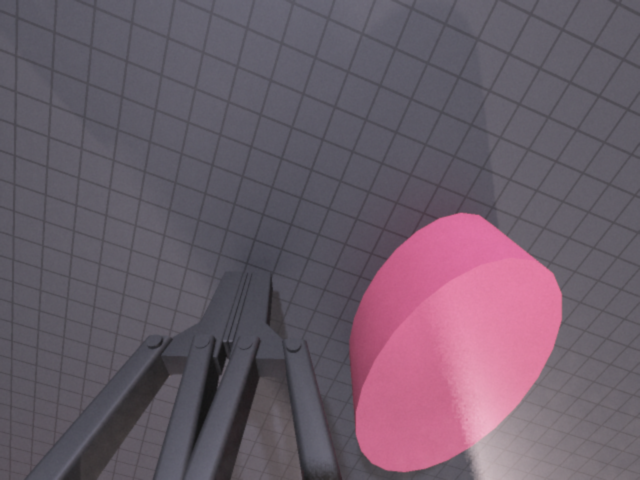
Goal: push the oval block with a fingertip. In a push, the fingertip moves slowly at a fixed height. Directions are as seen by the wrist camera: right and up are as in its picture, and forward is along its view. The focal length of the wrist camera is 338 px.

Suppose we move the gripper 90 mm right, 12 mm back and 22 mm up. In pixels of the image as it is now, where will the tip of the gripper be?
(480, 226)

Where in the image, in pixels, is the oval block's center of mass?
(432, 343)

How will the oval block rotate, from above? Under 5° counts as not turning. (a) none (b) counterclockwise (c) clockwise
c
